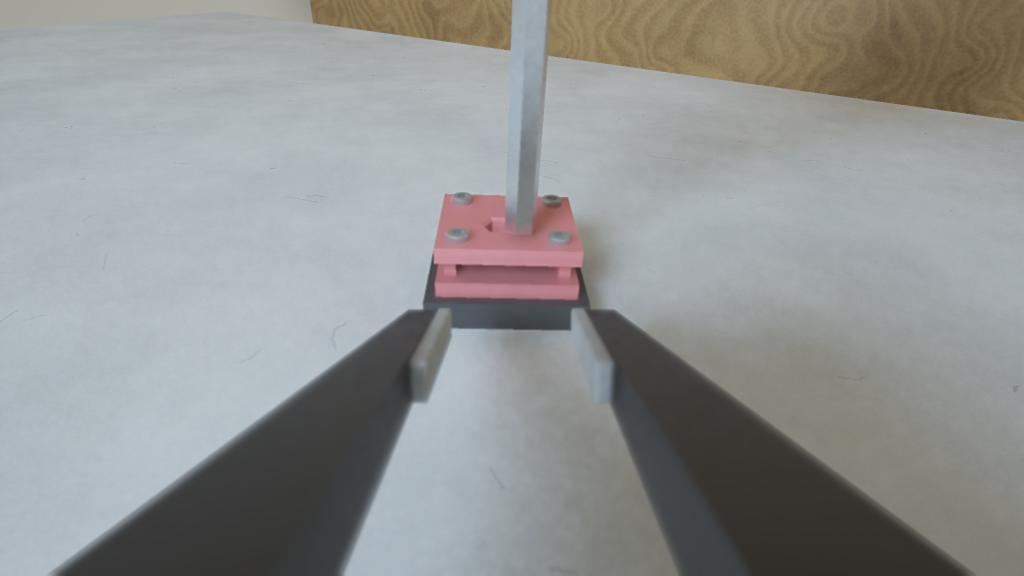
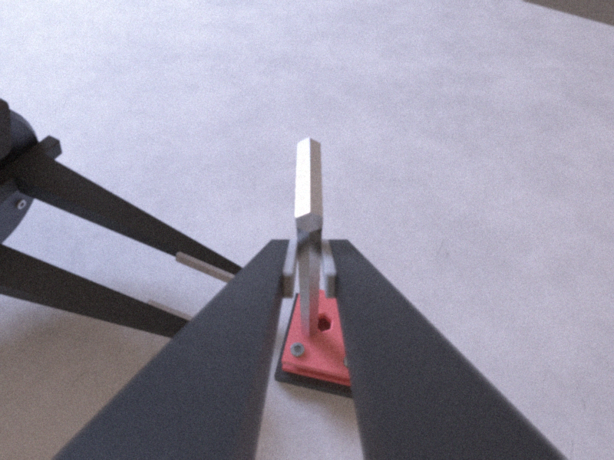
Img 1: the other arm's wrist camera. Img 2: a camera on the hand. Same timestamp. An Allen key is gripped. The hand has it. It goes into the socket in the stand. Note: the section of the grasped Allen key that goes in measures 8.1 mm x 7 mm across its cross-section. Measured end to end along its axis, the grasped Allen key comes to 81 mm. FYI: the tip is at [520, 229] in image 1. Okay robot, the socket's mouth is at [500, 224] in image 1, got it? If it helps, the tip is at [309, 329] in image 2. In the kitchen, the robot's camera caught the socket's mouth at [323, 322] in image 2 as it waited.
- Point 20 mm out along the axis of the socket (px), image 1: [502, 150]
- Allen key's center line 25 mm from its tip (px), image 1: [525, 133]
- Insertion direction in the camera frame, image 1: [-0.04, 0.83, 0.55]
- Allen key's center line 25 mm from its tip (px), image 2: [309, 302]
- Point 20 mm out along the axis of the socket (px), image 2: [327, 302]
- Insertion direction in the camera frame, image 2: [-0.04, 0.62, 0.78]
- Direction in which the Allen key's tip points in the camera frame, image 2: [0.00, 0.63, 0.77]
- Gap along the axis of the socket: 1.4 mm
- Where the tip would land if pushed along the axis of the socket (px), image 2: [309, 330]
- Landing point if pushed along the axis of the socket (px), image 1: [519, 234]
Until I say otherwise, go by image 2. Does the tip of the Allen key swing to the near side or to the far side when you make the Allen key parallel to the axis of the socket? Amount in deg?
0°
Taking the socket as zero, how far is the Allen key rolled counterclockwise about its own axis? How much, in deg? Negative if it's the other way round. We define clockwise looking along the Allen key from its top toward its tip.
12
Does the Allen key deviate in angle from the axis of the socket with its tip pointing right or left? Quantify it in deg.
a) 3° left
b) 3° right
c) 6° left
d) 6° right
b
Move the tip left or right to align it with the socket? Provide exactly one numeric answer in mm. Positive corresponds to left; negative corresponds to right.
-5.7
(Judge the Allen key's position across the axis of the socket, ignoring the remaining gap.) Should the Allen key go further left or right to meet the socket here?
right
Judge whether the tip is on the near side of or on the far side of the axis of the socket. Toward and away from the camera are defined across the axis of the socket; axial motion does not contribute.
Near side
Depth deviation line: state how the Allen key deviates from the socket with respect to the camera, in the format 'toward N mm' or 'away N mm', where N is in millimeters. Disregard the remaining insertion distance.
toward 4.7 mm
